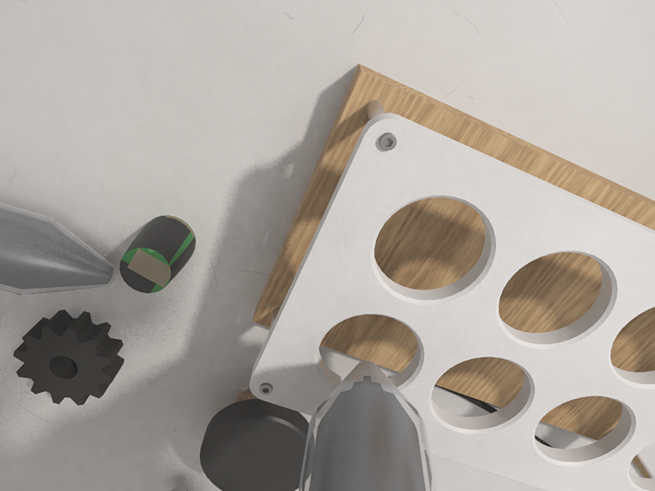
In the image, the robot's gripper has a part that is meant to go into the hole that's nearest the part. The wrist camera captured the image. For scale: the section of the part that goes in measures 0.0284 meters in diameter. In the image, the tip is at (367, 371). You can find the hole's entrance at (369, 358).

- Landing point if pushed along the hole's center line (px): (366, 361)
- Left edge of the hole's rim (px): (318, 362)

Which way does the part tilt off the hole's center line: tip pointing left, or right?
Right
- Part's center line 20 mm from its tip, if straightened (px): (372, 426)

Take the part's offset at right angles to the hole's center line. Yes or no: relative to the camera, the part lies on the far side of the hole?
Yes
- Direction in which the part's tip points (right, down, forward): [0.08, -0.36, 0.93]

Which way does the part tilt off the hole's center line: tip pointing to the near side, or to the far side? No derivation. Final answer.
Far side

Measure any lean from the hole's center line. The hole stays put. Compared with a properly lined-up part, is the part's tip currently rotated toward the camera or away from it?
The tip is rotated 6° away from the camera.
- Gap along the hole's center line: 4 mm
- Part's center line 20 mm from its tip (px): (367, 420)
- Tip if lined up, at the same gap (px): (370, 368)
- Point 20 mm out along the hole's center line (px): (374, 410)
